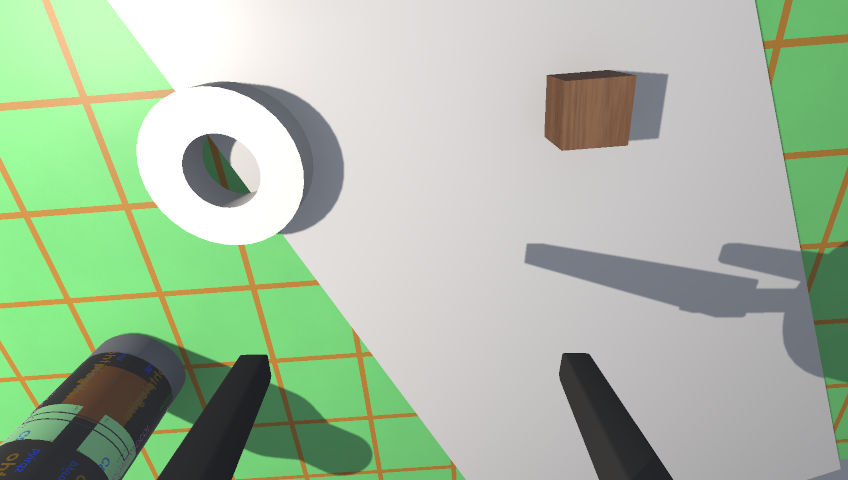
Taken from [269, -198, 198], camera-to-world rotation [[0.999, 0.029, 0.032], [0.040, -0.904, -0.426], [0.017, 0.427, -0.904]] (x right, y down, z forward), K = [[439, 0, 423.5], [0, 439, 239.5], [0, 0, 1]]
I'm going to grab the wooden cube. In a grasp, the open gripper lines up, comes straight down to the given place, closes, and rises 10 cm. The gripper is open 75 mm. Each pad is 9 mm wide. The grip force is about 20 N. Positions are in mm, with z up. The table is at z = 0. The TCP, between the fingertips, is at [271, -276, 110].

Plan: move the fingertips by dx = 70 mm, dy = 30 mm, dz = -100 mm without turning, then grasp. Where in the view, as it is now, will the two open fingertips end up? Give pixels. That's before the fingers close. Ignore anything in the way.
[492, 158] and [661, 159]

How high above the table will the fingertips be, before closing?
10 mm

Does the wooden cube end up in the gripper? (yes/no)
no
